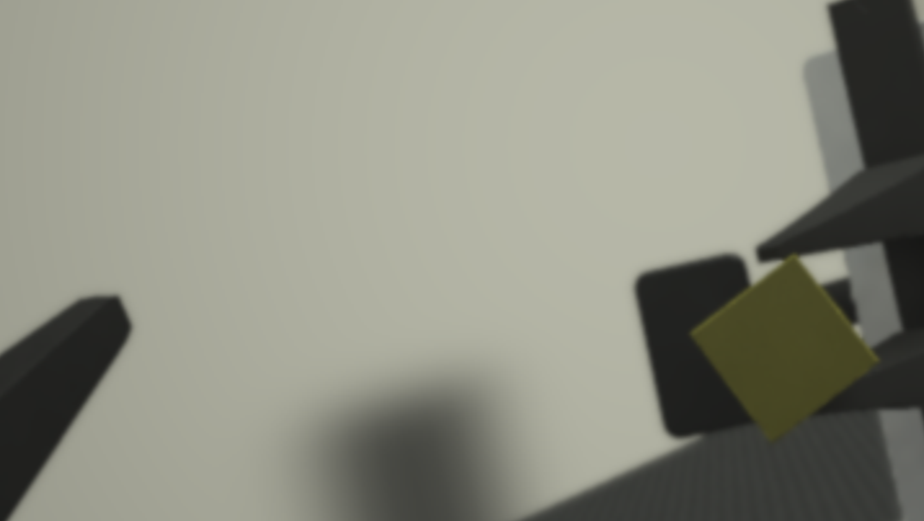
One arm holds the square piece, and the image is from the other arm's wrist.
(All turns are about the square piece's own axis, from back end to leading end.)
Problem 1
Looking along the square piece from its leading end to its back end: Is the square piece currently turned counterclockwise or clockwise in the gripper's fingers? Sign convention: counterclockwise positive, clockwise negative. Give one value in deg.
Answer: 26
